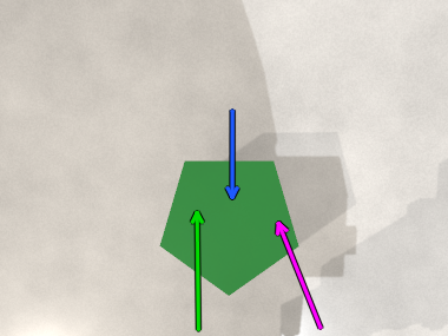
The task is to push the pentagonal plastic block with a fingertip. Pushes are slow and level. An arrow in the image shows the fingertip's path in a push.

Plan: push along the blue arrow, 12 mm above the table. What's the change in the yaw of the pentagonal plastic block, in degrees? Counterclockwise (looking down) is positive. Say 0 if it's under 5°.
0
